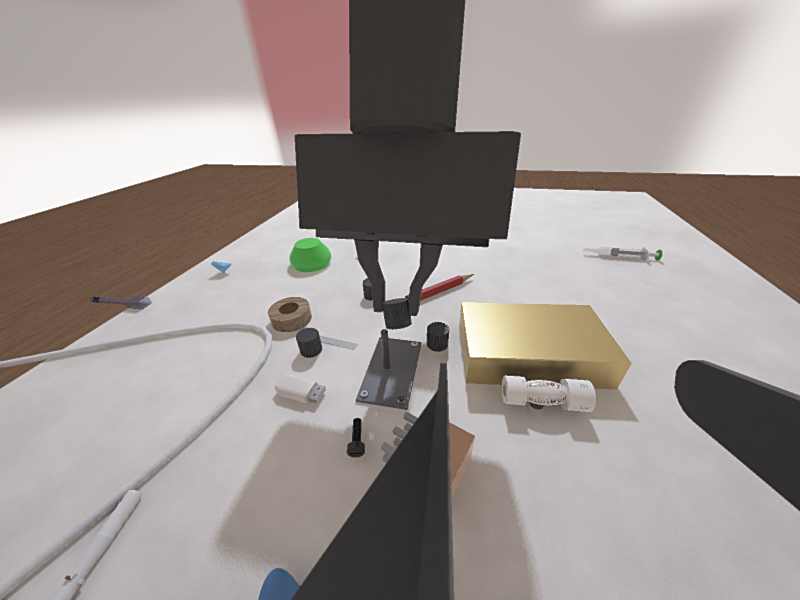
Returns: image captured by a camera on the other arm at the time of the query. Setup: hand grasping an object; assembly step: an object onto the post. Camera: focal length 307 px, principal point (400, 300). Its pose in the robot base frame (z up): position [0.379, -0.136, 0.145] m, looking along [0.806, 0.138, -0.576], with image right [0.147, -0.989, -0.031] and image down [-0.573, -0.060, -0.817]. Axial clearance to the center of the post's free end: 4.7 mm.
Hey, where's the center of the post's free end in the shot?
(384, 330)
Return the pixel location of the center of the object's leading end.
(398, 325)
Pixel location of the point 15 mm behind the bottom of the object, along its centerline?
(395, 305)
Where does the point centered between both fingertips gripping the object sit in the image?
(396, 311)
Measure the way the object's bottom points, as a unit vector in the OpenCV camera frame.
[0.15, 0.97, 0.18]
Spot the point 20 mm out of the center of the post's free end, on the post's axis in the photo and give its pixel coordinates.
(382, 309)
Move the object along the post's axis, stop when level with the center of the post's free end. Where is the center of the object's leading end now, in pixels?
(399, 330)
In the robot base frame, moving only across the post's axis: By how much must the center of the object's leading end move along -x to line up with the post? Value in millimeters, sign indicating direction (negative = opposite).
1.4
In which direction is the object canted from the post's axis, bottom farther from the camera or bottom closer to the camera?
Closer
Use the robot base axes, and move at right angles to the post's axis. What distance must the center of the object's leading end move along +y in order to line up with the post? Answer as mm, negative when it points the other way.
11.0
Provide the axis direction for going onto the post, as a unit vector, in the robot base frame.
[0.00, 0.00, -1.00]
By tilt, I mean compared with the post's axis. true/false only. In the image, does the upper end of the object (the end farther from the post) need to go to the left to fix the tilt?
false
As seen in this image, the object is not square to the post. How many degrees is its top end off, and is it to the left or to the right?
6 degrees, to the left
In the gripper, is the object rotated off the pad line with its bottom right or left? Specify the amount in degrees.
Right, 12°
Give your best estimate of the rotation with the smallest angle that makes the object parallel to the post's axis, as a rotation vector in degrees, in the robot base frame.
[11, -23, 0]
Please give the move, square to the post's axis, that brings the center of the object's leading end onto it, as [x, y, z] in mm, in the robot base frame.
[-1.4, 11.0, 0.0]
